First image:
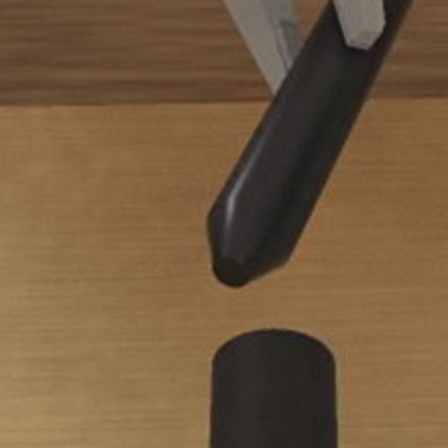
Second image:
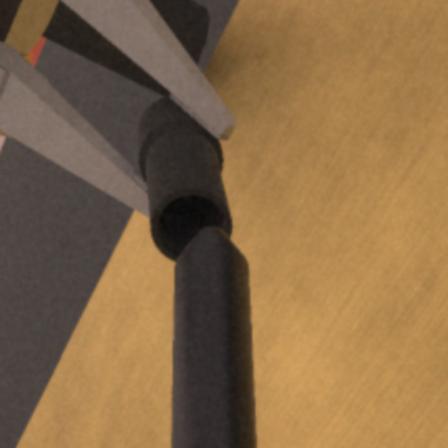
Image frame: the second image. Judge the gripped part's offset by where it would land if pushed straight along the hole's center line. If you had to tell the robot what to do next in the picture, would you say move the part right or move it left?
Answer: I'd say move it left.
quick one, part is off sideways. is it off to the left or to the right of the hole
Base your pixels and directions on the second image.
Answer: to the right
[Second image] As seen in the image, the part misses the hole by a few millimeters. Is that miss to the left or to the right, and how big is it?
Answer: To the right, 3.3 mm
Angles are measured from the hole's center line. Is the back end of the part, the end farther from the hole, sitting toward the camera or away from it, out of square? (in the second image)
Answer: Away from it
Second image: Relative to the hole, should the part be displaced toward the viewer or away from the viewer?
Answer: Away from the viewer
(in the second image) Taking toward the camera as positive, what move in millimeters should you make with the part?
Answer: -4.8 mm
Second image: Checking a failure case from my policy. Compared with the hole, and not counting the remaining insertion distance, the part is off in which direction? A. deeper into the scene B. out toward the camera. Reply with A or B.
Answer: B
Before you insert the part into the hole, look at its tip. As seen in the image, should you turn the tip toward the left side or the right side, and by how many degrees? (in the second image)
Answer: The left side, 7 degrees
